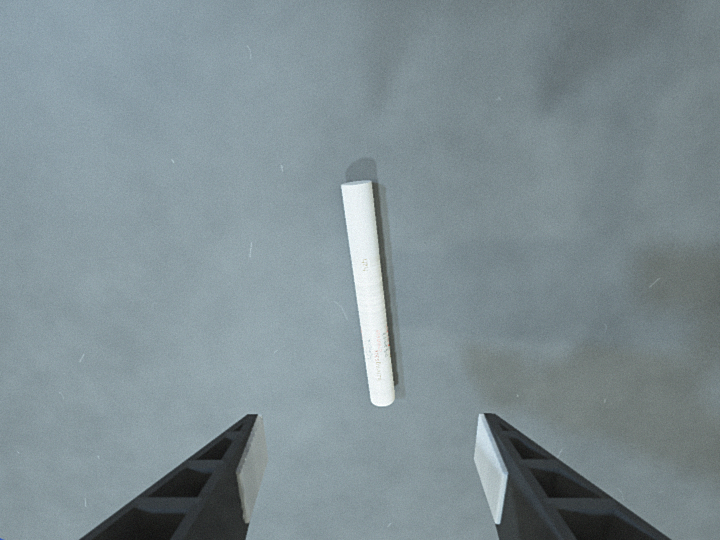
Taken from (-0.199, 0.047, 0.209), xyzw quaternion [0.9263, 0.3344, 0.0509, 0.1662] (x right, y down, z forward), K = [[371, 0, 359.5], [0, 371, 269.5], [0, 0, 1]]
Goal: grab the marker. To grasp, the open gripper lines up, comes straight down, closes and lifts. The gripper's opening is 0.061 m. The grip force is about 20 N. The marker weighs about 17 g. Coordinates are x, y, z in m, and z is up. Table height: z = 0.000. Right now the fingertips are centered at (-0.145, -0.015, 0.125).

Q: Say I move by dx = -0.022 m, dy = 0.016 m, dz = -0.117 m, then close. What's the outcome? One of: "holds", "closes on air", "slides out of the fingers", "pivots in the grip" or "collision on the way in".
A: holds

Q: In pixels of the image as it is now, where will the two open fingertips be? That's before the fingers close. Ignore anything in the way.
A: (302, 240) and (410, 239)

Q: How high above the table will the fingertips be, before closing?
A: 0.007 m
